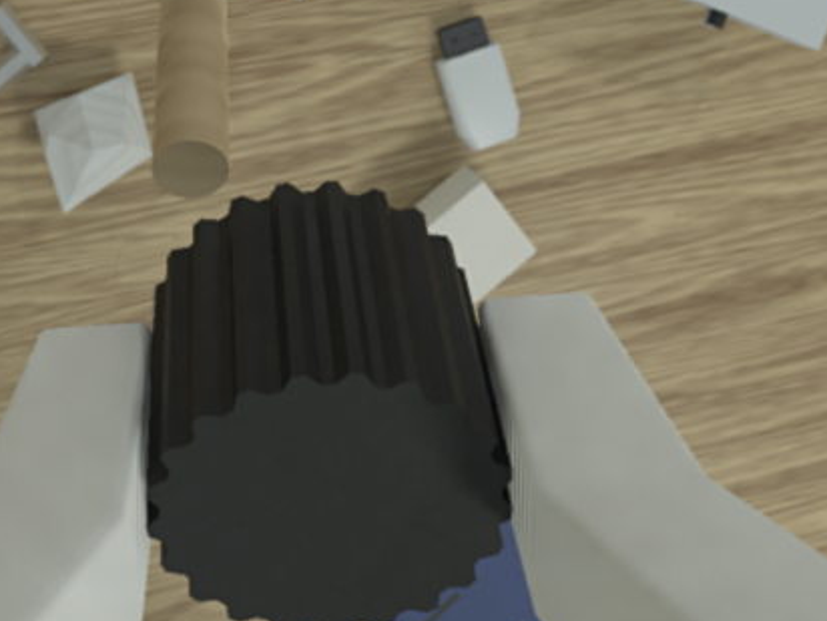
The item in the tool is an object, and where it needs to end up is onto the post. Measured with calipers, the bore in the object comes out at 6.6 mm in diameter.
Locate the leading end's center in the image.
(311, 308)

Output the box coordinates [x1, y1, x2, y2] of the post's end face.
[151, 140, 229, 198]

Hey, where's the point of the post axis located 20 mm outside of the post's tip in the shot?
(187, 368)

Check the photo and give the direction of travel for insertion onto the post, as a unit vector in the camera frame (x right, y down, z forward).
[-0.02, -0.59, 0.81]

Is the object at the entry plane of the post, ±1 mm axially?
No

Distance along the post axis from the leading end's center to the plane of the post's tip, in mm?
15 mm

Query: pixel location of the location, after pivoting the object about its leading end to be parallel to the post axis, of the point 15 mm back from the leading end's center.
(323, 486)

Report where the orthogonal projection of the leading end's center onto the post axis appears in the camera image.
(188, 308)

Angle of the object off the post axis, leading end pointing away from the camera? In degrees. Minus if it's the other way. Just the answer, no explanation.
7

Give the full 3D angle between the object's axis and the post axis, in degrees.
7°
